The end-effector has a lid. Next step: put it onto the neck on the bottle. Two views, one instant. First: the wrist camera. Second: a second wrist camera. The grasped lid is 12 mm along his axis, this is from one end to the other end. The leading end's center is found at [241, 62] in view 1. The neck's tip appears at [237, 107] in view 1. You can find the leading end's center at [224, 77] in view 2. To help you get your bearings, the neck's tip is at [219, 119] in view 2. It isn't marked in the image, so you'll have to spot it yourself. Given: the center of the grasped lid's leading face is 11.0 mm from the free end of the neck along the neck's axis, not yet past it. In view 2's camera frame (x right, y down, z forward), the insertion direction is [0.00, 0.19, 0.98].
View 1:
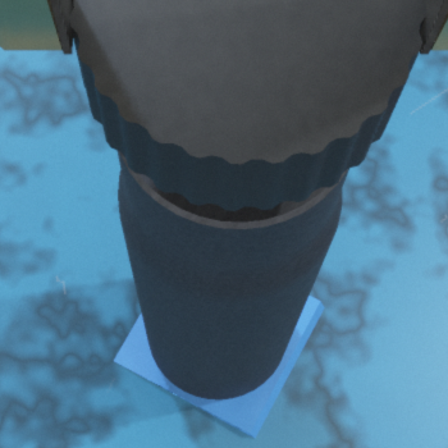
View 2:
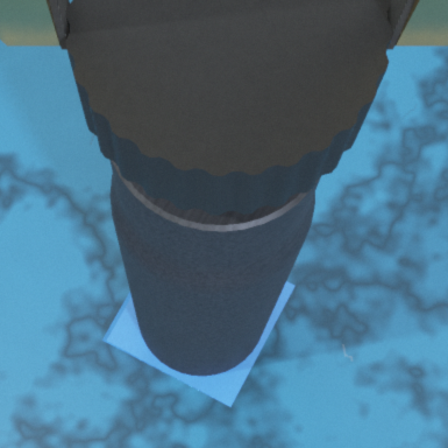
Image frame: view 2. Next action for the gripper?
It's lined up and straight, so slide it straight on.
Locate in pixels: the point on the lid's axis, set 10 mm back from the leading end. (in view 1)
[246, 9]
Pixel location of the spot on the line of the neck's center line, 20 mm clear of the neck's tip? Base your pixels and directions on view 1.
[246, 14]
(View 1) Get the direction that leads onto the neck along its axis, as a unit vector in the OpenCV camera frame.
[0.00, 0.19, 0.98]
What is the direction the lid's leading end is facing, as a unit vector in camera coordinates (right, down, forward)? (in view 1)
[-0.01, 0.19, 0.98]
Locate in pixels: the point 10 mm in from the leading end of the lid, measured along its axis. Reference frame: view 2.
[227, 32]
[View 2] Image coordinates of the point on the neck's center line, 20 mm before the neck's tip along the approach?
[227, 38]
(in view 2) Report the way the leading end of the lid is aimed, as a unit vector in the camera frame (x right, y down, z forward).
[0.01, 0.19, 0.98]
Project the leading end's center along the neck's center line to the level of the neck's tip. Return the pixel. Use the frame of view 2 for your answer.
[220, 118]
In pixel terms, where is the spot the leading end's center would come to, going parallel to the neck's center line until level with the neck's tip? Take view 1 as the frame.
[237, 109]
